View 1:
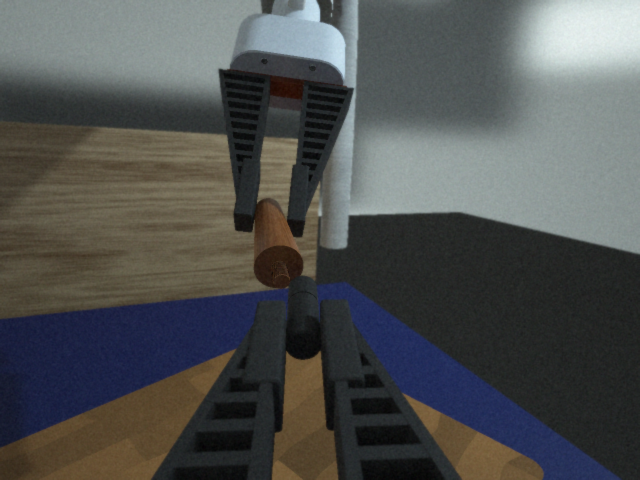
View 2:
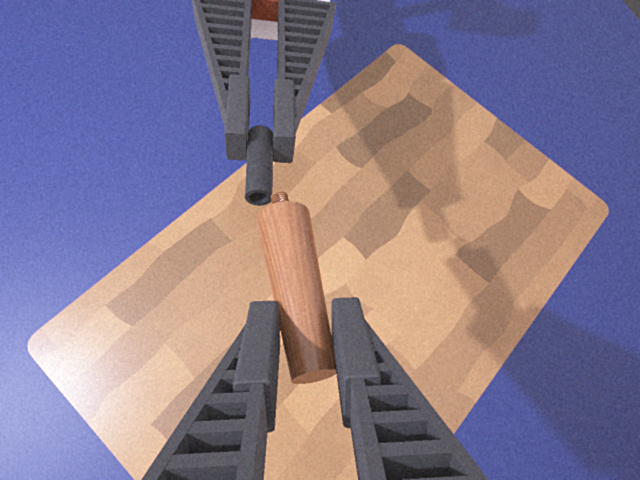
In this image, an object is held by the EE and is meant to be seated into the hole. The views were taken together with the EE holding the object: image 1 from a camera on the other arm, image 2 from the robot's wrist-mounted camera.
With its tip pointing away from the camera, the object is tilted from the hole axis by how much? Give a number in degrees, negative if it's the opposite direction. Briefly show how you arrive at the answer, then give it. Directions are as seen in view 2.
Tip at (279, 196)
50 mm back along its center line: (298, 294)
If it were straight, that would be at (279, 299)
The difference has a component of 3.5 px toward the camera
At about 0.91 px/mm, that's 3.5 / 0.91 = 3.8 mm
Its rear end leans asin(3.8 / 50) = 4° that way, so its tip points away from the camera
Answer: +4

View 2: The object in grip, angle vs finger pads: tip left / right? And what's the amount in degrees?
9 deg left

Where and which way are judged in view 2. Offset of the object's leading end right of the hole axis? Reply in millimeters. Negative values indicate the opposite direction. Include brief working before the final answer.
Tip at (279, 196), hole at (258, 198)
Gap along the axis ≈ 0.8 mm
Pushed straight in, it lands at (279, 195)
Its miss has a component of 20.6 px right
Scale that way ≈ 2.18 px/mm
Offset = 20.6 / 2.18 = 9.4 mm
Answer: +9.4

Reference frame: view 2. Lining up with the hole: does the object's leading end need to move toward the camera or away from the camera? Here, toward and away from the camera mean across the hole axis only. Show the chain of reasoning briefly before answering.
View 2: tip at (279, 196), hole at (258, 198)
View 1: tip at (281, 281), hole at (302, 288)
Let g be the gap along the axis, d the offset away from view 2's camera, and s the offset to the right in view 2
s ≈ 9.4 mm
In view 2 it looks -1.2 mm out along the axis: 0.82 g + 0.58 d - 0.02 s = -1.2
In view 1 it looks 3.0 mm out along the axis: 0.51 g - 0.86 d + 0.02 s = 3.0
Solving: g = 0.8 mm, d = -2.8 mm
Answer: away

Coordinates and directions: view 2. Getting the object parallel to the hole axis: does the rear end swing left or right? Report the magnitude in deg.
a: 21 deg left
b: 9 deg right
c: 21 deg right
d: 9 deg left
d

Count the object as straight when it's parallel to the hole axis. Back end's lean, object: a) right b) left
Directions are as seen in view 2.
a

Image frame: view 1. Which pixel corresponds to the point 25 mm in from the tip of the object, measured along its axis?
(276, 254)

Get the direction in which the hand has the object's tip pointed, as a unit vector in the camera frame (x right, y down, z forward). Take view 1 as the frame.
[0.19, 0.46, -0.87]

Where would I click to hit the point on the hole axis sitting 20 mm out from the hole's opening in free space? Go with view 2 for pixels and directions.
(257, 235)

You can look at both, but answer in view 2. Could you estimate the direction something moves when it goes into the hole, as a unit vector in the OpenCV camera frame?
[-0.05, -0.87, 0.48]

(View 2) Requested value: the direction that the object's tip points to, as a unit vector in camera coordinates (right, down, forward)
[-0.21, -0.83, 0.52]

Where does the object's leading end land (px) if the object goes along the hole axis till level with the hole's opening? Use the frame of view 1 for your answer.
(281, 282)
